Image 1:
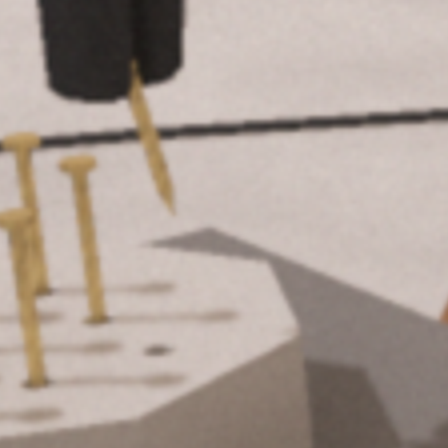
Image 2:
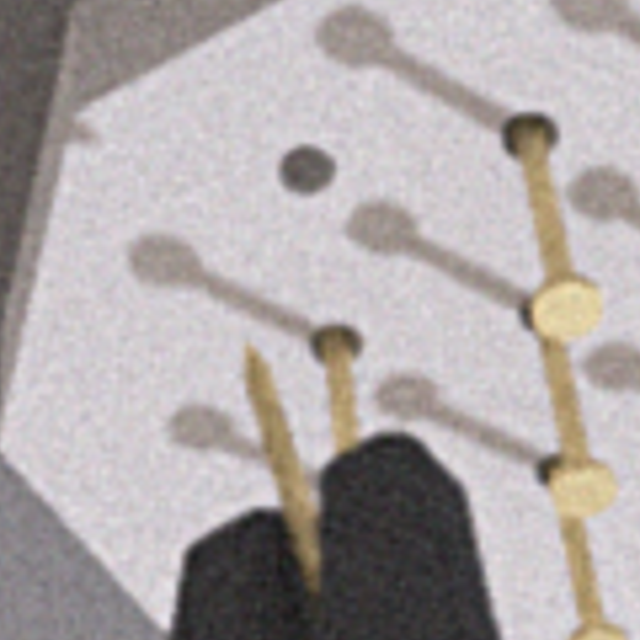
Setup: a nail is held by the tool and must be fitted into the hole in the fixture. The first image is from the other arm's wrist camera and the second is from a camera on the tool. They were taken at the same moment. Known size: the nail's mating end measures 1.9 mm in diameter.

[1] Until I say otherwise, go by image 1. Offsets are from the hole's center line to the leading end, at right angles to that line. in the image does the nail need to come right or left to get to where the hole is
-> left

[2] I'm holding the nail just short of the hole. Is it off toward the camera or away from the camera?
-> It's off away from the camera.

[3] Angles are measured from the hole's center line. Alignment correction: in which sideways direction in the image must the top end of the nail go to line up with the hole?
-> Right

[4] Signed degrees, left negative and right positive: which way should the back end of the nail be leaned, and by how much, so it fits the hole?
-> +11°

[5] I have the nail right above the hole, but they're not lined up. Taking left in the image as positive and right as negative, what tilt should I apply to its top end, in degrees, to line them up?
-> -11°
